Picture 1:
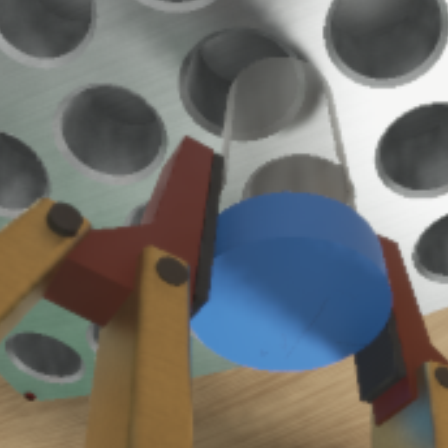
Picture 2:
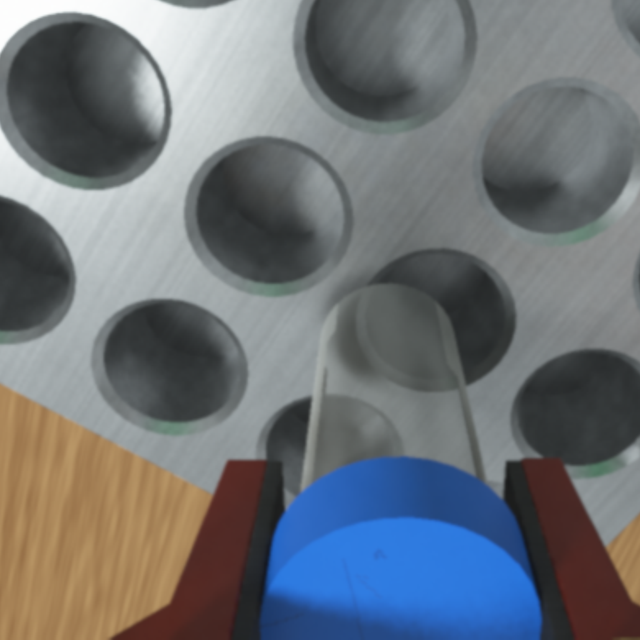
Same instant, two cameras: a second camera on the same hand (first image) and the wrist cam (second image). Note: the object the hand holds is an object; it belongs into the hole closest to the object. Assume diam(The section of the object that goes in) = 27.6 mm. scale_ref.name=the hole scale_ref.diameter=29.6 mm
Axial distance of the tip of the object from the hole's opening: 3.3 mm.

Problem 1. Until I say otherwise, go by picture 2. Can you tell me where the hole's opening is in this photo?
(436, 323)
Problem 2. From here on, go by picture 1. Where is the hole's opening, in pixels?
(241, 87)
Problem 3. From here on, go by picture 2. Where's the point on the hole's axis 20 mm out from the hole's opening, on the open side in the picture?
(444, 372)
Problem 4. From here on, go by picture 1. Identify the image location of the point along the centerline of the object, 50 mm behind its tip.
(285, 228)
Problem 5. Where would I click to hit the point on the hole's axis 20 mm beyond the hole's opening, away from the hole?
(238, 125)
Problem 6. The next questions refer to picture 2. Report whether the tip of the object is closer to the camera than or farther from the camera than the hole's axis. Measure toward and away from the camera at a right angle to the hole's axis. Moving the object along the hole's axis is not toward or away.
Farther
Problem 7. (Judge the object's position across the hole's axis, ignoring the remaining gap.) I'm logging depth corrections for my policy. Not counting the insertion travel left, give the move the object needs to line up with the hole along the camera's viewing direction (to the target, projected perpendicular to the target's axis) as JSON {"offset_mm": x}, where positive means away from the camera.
{"offset_mm": -1.6}
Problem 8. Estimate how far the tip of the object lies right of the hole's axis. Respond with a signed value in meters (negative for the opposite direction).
-0.0105
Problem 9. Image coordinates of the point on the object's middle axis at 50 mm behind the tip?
(394, 507)
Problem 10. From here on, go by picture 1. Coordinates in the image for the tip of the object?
(280, 103)
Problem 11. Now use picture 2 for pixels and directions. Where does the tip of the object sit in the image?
(387, 342)
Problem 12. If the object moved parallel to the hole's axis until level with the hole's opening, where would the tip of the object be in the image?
(386, 335)
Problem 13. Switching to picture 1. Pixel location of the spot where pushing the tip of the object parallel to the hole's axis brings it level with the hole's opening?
(280, 97)
